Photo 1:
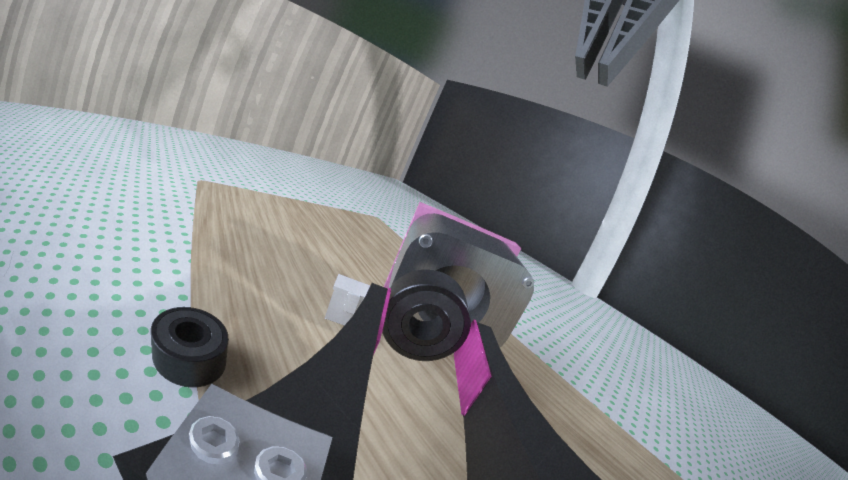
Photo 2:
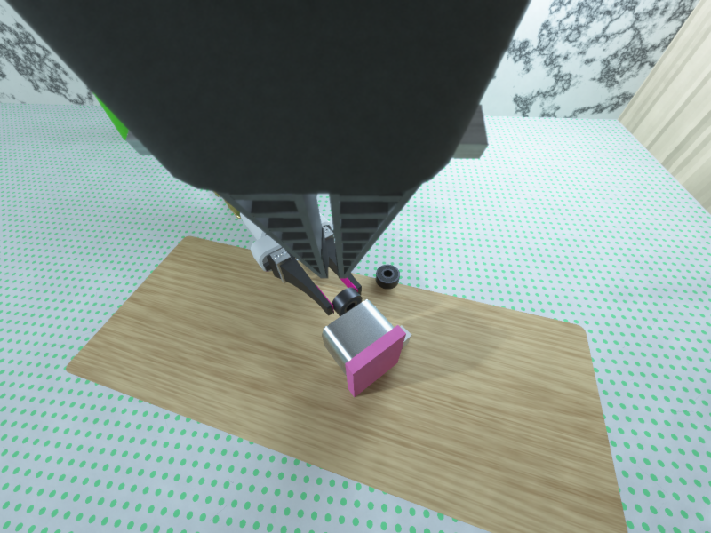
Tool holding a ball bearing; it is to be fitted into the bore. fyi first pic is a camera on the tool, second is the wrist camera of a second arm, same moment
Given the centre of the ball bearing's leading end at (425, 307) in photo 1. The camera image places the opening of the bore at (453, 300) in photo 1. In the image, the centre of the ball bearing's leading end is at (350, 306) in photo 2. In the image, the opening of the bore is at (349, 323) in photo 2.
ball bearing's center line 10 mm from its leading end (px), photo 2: (345, 300)
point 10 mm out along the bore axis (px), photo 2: (343, 316)
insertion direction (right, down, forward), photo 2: [0.60, 0.63, -0.50]
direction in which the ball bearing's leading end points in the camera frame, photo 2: [0.60, 0.63, -0.50]
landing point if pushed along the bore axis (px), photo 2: (359, 317)
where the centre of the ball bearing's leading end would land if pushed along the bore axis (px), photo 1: (425, 291)
